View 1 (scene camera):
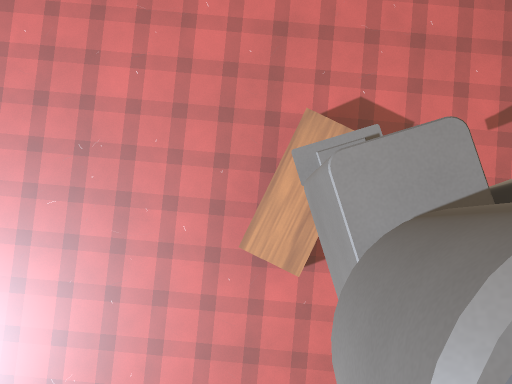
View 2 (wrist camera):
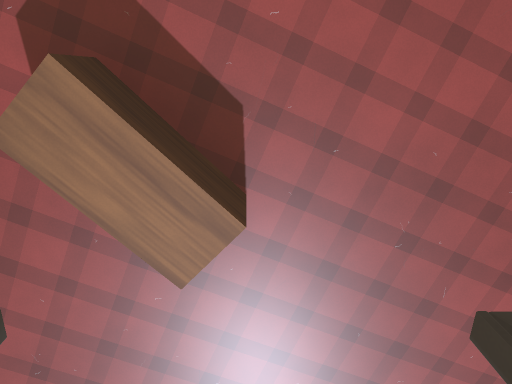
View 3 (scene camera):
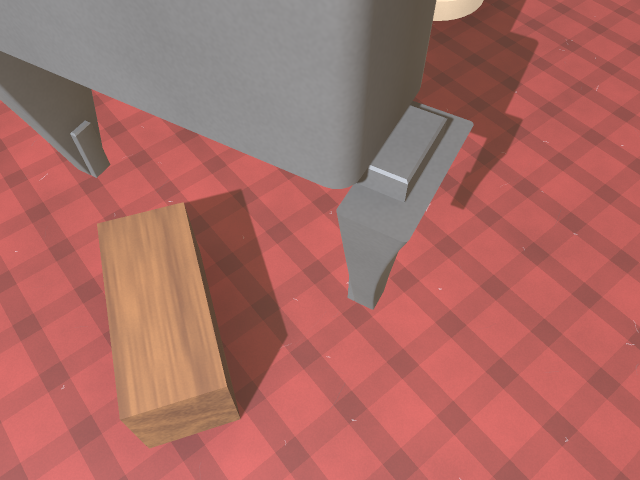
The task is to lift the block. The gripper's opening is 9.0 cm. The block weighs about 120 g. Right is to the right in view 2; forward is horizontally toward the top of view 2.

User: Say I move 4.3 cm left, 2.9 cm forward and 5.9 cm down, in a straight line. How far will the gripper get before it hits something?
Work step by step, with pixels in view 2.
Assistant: Path of the gripper's tip: (242, 323) to (109, 127)
Height above the table: 13.4 cm to 7.5 cm
Nothing is in the way.
Answer: All the way

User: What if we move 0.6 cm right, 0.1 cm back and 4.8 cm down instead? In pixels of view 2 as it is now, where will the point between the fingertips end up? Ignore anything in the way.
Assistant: (261, 226)

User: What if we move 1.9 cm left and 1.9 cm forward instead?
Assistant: (134, 236)

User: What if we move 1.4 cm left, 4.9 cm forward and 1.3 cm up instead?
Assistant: (118, 46)
